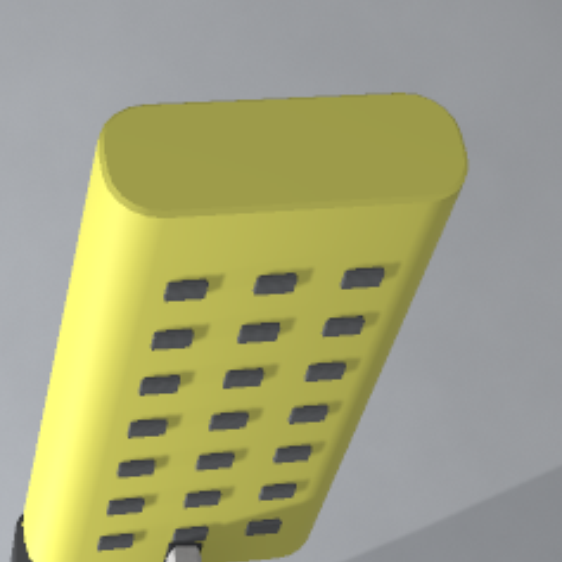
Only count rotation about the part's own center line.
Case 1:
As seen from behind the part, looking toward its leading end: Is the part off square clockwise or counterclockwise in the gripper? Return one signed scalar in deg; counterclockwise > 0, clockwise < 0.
-7

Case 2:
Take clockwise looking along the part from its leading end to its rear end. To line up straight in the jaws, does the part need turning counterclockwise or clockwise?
clockwise

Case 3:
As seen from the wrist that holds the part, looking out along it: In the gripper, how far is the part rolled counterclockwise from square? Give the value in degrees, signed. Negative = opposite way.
-7
